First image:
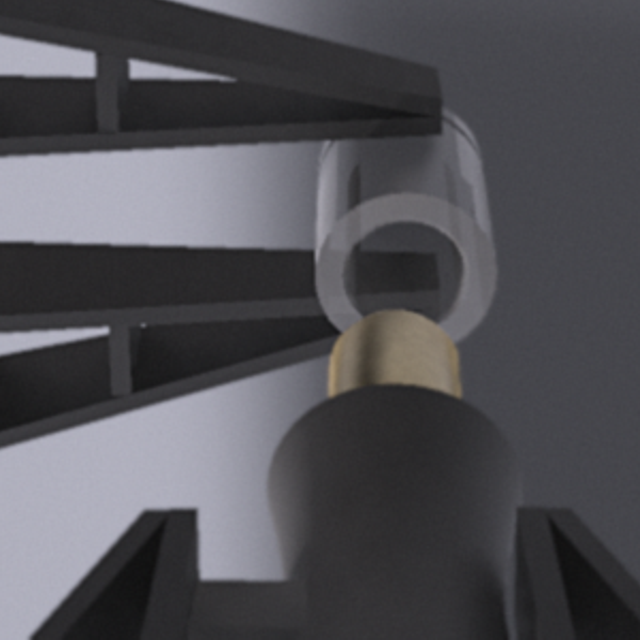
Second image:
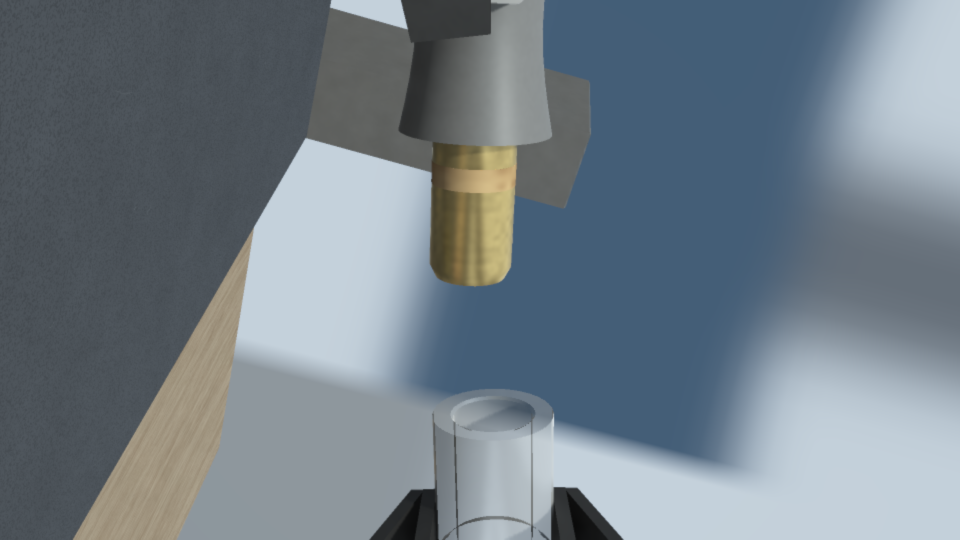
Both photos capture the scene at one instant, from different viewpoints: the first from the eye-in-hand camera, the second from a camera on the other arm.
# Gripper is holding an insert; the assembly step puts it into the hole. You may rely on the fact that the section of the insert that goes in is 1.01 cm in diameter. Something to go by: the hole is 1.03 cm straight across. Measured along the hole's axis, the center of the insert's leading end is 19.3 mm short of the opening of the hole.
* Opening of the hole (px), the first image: (406, 276)
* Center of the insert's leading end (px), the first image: (394, 356)
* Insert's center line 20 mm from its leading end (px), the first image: (394, 510)
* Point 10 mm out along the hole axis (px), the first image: (409, 330)
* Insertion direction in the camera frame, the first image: [0.00, -0.36, 0.93]
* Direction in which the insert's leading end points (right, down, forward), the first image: [0.02, -0.41, 0.91]
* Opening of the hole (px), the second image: (492, 413)
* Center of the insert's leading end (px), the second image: (469, 275)
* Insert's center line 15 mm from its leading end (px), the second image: (474, 155)
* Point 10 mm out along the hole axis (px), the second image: (491, 341)
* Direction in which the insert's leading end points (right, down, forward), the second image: [-0.04, 0.95, 0.31]
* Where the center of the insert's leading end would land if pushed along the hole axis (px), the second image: (472, 418)
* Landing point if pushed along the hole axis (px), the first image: (390, 249)
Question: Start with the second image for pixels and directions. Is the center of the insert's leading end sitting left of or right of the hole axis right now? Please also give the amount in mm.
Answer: 3 mm left
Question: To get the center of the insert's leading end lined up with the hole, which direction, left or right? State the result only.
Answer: Right
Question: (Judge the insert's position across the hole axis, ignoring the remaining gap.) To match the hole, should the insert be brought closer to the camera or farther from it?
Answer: Farther
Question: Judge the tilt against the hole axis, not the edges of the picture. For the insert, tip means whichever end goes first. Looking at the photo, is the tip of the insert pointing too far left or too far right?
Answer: It's pointing too far left.
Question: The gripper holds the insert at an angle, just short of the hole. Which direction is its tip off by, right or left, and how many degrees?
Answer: Left, 3 degrees
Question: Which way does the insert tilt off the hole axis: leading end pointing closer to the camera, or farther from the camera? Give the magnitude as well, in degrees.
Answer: 1° farther
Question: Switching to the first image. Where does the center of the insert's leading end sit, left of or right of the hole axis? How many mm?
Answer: 1 mm left
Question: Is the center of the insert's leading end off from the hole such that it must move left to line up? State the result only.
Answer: No
